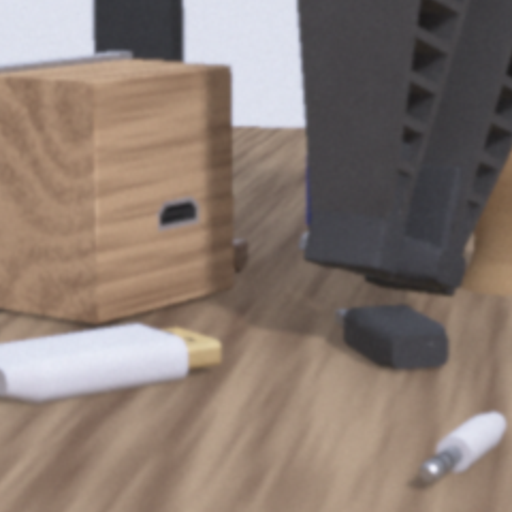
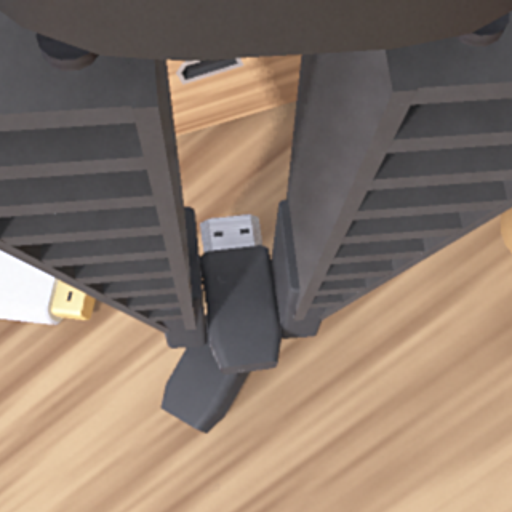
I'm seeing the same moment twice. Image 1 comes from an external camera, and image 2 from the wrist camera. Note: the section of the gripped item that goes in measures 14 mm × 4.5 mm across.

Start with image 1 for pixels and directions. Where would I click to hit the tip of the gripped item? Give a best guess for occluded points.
(315, 244)

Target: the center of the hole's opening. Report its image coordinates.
(178, 213)

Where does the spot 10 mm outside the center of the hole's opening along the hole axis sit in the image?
(210, 216)

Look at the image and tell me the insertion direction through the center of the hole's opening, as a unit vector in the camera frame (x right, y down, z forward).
[-0.76, -0.08, 0.64]

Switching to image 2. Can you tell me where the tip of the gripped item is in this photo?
(229, 220)

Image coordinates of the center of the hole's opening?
(208, 65)

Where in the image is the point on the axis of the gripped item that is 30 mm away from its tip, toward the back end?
(246, 340)

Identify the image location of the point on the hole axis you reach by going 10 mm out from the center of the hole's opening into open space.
(211, 100)

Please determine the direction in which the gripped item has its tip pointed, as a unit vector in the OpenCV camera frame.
[-0.14, -0.97, 0.21]

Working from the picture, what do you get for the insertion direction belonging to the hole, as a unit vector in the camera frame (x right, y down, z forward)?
[-0.10, -0.96, 0.26]

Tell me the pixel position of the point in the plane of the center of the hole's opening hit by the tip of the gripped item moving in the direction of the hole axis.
(214, 75)

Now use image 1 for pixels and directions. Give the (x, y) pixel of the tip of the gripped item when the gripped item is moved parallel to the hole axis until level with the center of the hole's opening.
(179, 228)

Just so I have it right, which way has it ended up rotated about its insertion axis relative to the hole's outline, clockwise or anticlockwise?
Clockwise

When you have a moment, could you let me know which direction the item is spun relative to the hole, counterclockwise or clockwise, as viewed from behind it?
Clockwise

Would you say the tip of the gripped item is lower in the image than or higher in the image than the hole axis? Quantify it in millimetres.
Lower, 3.8 mm

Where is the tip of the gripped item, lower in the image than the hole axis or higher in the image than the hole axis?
Lower

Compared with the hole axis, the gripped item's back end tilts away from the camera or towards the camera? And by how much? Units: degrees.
Away, 2°

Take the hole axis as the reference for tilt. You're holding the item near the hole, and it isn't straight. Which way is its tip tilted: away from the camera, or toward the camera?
toward

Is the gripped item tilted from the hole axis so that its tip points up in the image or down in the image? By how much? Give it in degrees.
Up, 3°

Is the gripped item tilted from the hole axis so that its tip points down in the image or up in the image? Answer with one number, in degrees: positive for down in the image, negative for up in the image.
-3

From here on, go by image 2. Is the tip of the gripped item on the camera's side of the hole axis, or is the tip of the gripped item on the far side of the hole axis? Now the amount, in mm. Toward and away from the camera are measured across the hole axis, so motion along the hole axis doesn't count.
Far side, 3.7 mm

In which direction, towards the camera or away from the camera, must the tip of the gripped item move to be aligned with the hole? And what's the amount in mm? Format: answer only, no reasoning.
Towards, 3.7 mm
